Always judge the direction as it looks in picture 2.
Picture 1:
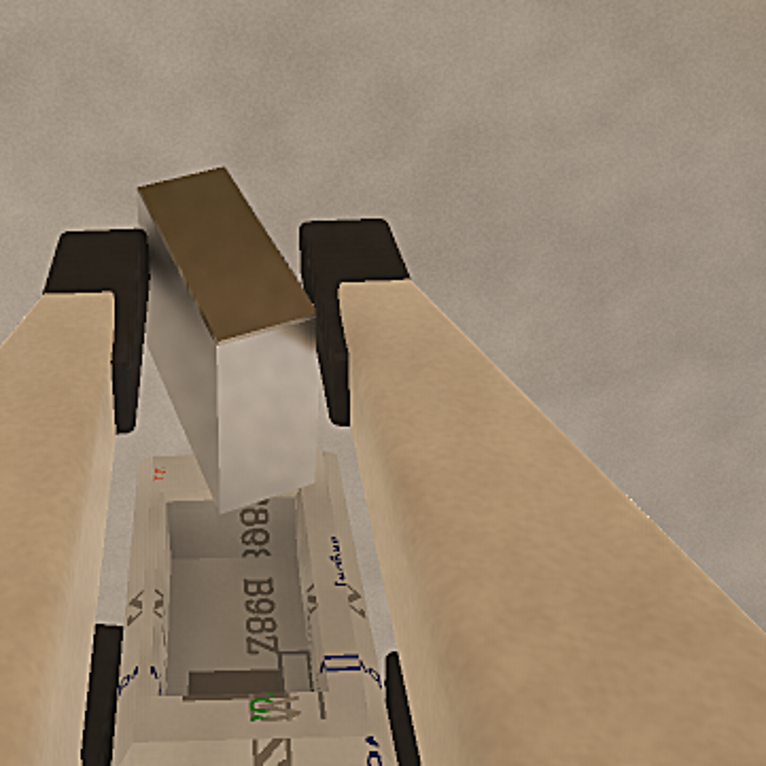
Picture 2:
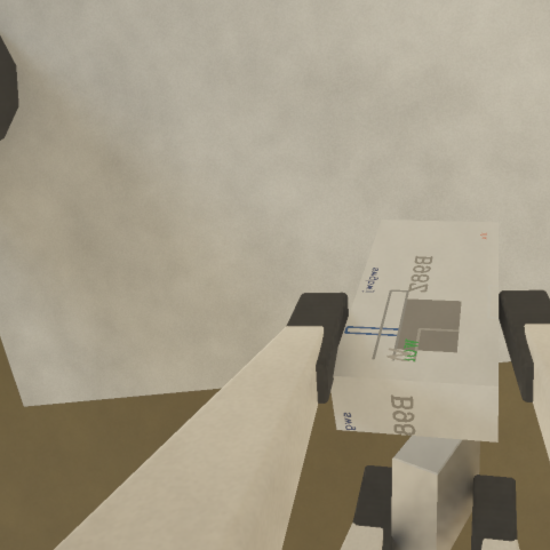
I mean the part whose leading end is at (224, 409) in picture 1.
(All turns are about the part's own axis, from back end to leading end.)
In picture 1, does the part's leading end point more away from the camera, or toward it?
away
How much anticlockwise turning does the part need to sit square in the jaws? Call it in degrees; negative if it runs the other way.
19
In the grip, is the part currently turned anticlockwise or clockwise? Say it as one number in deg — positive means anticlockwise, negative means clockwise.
-19
